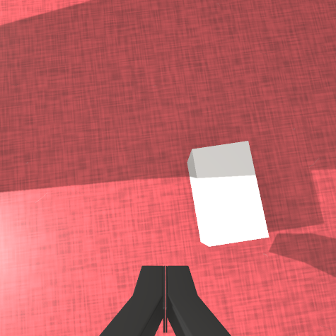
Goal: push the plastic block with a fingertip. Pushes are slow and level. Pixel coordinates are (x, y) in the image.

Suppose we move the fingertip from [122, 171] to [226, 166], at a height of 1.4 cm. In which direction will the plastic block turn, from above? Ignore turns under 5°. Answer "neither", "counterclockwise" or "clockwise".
clockwise
